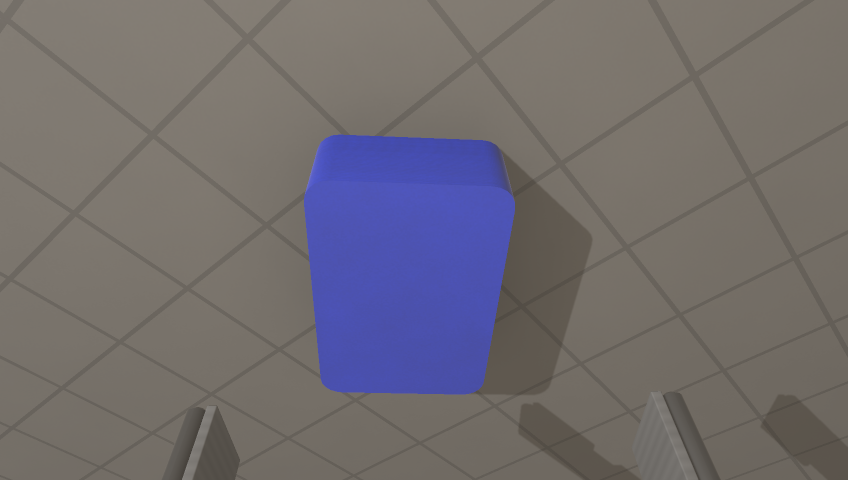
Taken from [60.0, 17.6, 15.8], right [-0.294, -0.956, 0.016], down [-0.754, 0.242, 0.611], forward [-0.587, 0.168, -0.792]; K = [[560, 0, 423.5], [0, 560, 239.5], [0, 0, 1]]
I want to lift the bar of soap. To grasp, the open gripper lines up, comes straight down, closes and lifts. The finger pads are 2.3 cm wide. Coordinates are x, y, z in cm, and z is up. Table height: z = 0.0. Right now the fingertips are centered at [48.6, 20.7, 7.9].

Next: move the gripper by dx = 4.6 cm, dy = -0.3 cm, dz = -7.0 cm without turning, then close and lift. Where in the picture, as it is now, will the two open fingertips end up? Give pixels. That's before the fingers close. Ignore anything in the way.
[222, 133] and [561, 120]

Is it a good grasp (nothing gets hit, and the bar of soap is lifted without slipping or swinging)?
No

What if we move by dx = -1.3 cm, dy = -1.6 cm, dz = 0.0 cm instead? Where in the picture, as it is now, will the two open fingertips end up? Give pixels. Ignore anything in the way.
[312, 450] and [707, 438]

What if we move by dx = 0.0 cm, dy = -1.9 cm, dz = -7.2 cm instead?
[334, 235] and [628, 225]
